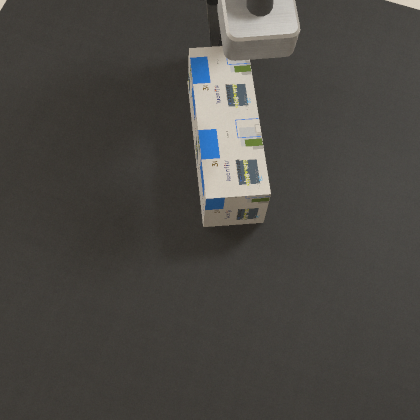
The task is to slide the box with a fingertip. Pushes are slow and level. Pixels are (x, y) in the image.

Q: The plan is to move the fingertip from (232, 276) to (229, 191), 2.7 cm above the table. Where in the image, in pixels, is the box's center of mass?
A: (225, 134)

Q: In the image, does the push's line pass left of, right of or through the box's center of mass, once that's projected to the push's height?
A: Through it

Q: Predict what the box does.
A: It slides along with almost no turn.
